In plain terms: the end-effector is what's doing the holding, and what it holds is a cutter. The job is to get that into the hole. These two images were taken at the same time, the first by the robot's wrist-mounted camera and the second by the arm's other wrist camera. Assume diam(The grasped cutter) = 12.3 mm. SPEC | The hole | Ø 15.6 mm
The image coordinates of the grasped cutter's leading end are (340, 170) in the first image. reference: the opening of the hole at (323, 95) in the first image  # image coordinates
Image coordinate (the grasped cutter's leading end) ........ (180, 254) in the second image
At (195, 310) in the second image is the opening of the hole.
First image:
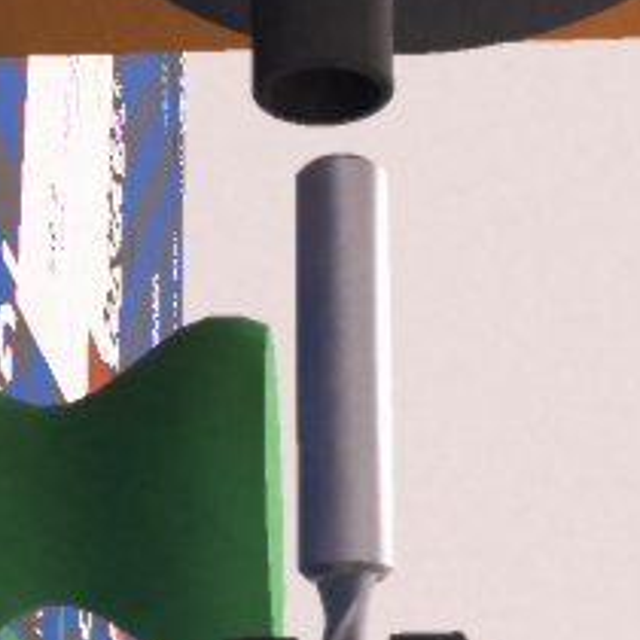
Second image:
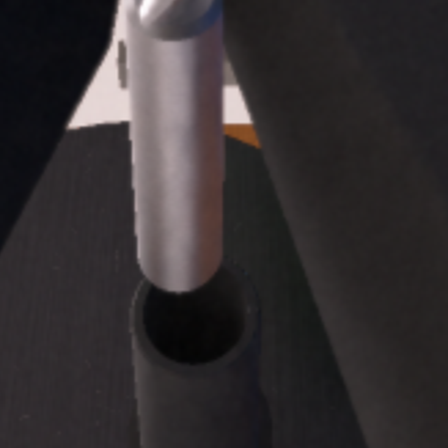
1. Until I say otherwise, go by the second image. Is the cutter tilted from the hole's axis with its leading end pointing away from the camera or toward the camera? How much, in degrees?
3° away
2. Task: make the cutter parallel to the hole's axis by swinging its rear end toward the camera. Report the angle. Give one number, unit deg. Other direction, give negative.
-3
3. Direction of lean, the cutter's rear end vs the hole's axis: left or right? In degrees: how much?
1° right
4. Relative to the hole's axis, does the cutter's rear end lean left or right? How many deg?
1° right
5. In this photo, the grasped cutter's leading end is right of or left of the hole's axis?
left
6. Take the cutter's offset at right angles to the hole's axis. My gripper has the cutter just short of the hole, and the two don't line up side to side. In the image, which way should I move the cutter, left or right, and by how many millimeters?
Right, 1.8 mm
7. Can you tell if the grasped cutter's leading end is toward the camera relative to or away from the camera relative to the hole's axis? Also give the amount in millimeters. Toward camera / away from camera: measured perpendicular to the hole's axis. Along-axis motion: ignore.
2.7 mm away
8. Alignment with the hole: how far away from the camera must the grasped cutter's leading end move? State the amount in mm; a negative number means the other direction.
-2.7
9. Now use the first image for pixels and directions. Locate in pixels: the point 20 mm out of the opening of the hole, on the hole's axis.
(327, 236)
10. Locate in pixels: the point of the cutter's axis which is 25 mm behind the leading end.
(342, 345)
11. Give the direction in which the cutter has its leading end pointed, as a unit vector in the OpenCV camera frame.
[-0.01, -0.98, 0.22]
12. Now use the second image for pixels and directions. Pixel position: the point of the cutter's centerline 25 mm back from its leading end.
(177, 149)
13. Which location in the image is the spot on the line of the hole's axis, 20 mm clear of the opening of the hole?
(192, 225)
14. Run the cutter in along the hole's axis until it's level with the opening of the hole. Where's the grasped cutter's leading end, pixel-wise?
(182, 293)
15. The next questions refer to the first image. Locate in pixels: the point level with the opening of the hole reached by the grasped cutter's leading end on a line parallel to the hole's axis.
(338, 104)
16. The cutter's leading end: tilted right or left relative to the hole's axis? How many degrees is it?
1° right
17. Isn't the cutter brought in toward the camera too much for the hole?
No
